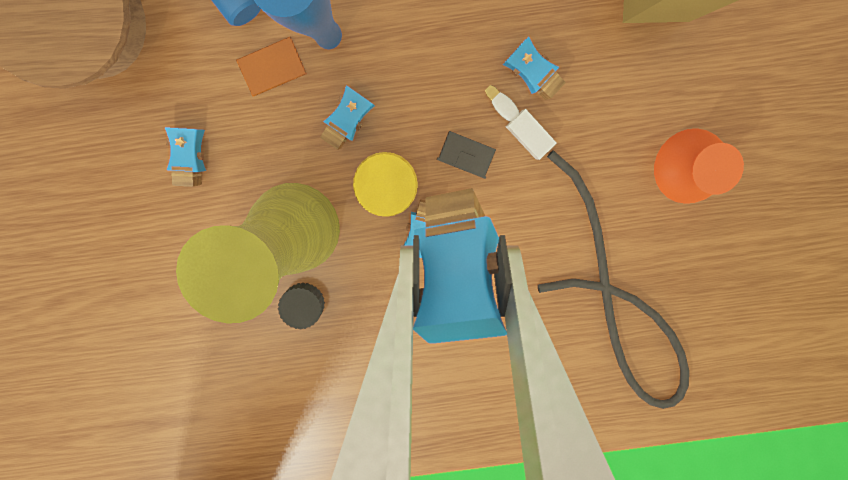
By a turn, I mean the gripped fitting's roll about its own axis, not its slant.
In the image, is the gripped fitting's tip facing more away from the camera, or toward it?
away

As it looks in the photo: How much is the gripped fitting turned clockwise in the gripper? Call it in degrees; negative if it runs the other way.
-20

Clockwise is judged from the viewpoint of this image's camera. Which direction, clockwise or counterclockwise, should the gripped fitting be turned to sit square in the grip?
clockwise
